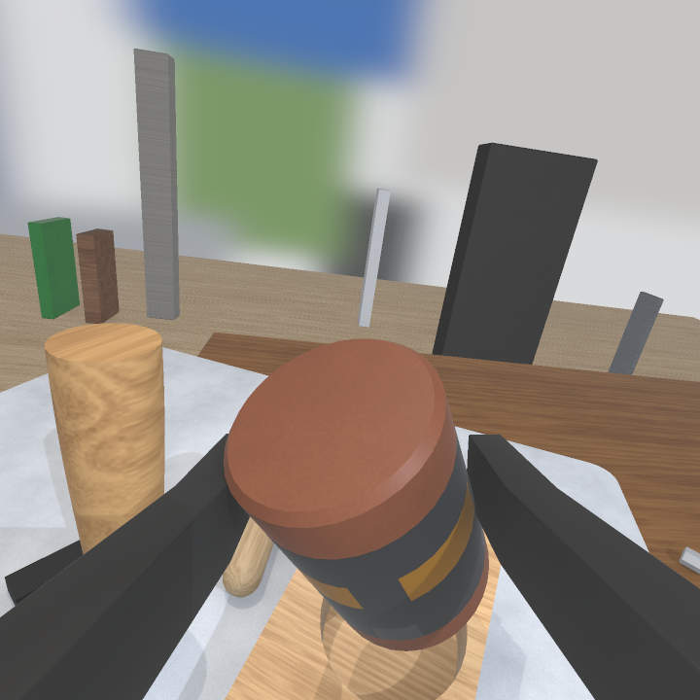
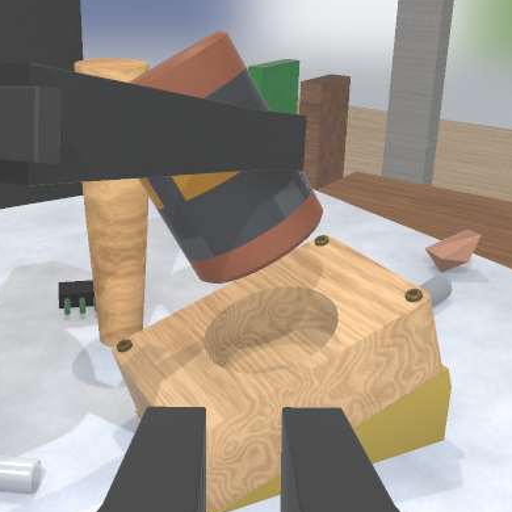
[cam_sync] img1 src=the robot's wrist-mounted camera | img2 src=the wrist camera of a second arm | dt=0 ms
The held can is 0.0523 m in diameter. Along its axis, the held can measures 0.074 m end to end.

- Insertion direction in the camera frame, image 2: [0.26, 0.84, 0.48]
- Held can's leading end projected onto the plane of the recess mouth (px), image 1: (399, 600)
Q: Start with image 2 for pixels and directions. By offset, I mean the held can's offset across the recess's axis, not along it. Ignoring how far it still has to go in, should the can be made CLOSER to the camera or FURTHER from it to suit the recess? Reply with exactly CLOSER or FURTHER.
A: CLOSER
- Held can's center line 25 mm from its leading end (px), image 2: (229, 188)
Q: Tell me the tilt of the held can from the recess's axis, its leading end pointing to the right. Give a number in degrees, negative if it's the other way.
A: 13
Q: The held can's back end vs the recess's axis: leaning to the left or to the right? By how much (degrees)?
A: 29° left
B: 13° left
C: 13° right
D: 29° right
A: B
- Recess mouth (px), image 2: (270, 327)
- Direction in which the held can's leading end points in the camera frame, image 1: [0.31, 0.74, 0.59]
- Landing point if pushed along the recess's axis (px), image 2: (283, 320)
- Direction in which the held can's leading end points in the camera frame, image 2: [0.49, 0.83, 0.26]
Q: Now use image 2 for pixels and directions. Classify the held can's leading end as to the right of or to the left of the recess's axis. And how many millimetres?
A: Right, 6 mm
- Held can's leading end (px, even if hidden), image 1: (406, 558)
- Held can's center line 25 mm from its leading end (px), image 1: (386, 520)
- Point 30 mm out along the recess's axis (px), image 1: (398, 581)
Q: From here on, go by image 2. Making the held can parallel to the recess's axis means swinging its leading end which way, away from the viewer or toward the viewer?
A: Away
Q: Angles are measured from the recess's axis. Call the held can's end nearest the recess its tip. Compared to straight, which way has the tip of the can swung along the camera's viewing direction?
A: Toward the camera
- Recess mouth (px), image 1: (393, 616)
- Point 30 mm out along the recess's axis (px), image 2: (251, 263)
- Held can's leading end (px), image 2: (262, 246)
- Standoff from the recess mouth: 35 mm
